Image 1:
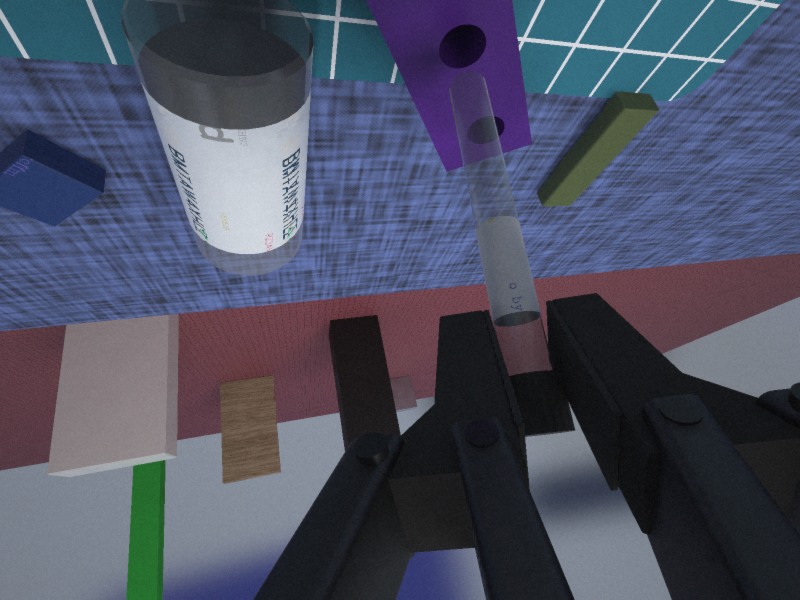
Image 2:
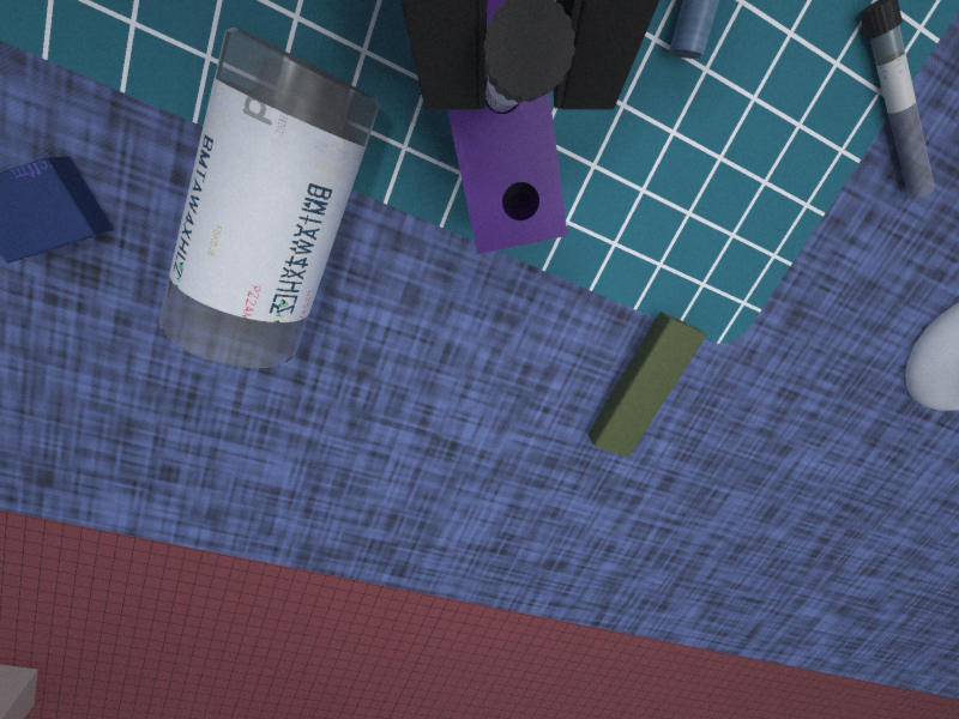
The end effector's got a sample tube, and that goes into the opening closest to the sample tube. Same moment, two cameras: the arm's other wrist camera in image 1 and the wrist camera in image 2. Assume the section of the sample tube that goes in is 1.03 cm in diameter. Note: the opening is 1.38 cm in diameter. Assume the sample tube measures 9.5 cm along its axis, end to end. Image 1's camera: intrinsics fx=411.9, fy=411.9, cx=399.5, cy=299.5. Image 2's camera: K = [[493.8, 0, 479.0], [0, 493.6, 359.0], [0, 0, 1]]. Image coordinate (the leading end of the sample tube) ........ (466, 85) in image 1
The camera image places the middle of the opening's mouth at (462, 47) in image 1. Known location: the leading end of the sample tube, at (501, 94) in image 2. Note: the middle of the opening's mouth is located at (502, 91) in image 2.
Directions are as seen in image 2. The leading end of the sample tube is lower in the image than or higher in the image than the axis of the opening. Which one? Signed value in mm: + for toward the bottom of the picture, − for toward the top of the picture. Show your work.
Tip at (501, 94), opening at (502, 91)
Gap along the axis ≈ 13.0 mm
Pushed straight in, it lands at (500, 96)
Its miss has a component of 5.2 px toward the bottom of the picture
Scale that way ≈ 3.35 px/mm
Offset = 5.2 / 3.35 = 1.6 mm
Answer: 1.6
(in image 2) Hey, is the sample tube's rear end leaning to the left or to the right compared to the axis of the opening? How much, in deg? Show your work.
Tip at (501, 94)
50 mm back along its center line: (511, 78)
If it were straight, that would be at (509, 79)
The difference has a component of 1.2 px to the right
At about 4.47 px/mm, that's 1.2 / 4.47 = 0.3 mm
Its rear end leans asin(0.3 / 50) = 0° that way
Answer: 0 degrees
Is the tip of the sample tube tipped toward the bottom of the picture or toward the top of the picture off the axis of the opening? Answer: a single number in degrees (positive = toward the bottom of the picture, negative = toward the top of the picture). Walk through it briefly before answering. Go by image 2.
Tip at (501, 94)
50 mm back along its center line: (511, 78)
If it were straight, that would be at (509, 79)
The difference has a component of 1.4 px toward the top of the picture
At about 5.12 px/mm, that's 1.4 / 5.12 = 0.3 mm
Its rear end leans asin(0.3 / 50) = 0° that way
Answer: 0
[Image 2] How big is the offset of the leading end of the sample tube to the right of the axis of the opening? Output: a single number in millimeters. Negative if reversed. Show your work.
Tip at (501, 94), opening at (502, 91)
Gap along the axis ≈ 13.0 mm
Pushed straight in, it lands at (500, 96)
Its miss has a component of 2.1 px to the left
Scale that way ≈ 2.95 px/mm
Offset = 2.1 / 2.95 = 0.7 mm
Answer: -0.7
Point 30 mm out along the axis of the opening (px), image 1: (479, 127)
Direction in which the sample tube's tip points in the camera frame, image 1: [-0.10, -0.93, 0.36]
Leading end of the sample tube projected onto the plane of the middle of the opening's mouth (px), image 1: (460, 52)
